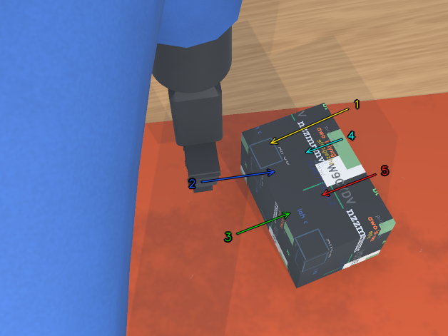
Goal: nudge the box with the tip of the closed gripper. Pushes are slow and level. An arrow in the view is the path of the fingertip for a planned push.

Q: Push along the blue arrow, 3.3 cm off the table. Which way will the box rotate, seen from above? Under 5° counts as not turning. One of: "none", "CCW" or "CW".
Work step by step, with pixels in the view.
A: The push goes from [201, 181] to [273, 171].
In the view, it goes mostly right.
The center of mass is at [310, 194].
The push's line passes above the center of mass.
Pushing right, above the center of mass, turns it clockwise.
Answer: CW
